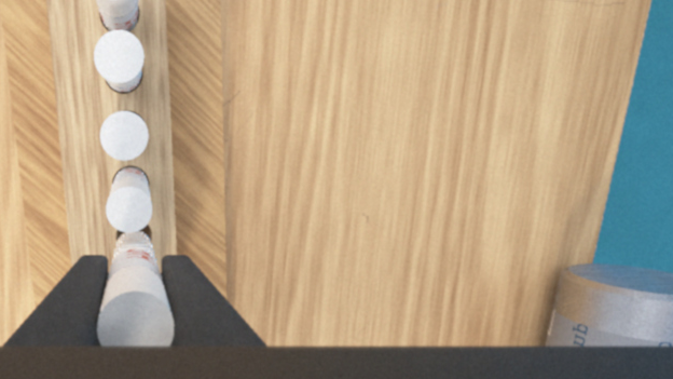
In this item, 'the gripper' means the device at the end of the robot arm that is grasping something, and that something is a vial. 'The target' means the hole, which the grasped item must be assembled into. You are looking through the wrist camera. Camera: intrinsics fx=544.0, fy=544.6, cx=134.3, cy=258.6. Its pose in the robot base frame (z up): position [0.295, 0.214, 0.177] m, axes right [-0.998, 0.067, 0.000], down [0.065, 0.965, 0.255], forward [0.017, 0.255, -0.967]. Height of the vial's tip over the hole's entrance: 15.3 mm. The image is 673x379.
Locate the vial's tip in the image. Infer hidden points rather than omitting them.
(133, 247)

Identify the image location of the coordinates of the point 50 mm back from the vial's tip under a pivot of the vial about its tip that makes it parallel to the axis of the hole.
(133, 304)

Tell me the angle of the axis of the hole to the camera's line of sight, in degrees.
12°

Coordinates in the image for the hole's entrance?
(134, 236)

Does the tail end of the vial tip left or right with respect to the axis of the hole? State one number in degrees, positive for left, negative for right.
0

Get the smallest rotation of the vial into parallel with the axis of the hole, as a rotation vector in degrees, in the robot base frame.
[-6, 1, 0]

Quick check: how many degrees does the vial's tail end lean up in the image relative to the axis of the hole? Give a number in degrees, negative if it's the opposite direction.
6

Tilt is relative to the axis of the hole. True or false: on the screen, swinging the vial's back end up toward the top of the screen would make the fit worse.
True

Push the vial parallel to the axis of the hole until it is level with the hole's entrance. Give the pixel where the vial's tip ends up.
(134, 236)

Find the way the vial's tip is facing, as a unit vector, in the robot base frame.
[0.01, 0.11, -0.99]

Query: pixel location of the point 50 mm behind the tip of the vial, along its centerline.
(134, 279)

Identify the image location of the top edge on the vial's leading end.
(133, 231)

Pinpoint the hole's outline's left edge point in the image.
(115, 236)

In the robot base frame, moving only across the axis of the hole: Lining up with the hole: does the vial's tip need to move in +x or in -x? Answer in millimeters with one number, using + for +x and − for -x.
0.0
